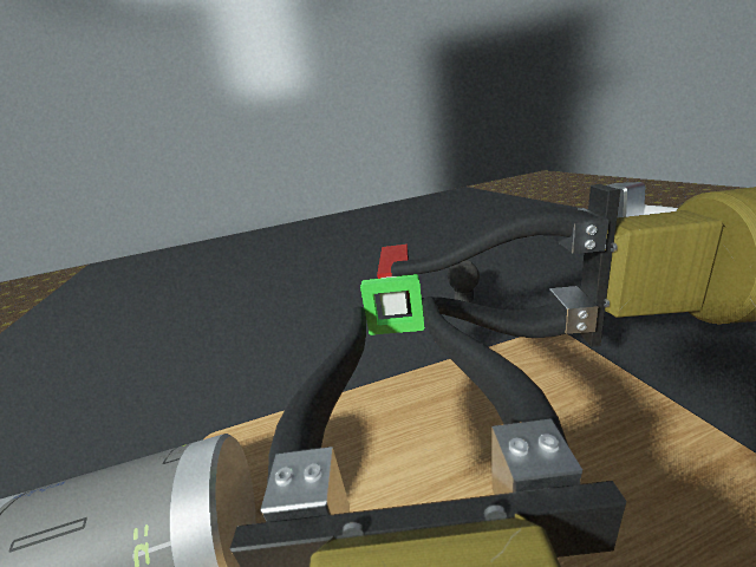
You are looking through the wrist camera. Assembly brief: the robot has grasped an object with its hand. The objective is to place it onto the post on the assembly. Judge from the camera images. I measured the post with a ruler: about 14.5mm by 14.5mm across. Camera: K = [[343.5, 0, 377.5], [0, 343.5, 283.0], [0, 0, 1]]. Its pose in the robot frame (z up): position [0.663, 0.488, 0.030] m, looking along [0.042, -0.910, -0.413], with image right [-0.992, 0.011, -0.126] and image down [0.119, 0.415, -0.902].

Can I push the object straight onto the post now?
Yes. It's lined up and straight, so slide it straight on.
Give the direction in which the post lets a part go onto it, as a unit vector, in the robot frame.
[-0.07, -1.00, -0.02]
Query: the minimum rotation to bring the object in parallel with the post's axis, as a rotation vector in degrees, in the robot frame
[0, 0, 0]
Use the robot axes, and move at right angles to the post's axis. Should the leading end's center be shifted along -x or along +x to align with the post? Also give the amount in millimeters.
0 mm
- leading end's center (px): [393, 302]
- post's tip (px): [393, 303]
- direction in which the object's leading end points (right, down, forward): [0.07, -0.41, 0.91]
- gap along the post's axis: 0 mm
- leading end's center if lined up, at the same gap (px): [393, 303]
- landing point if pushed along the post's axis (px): [393, 302]
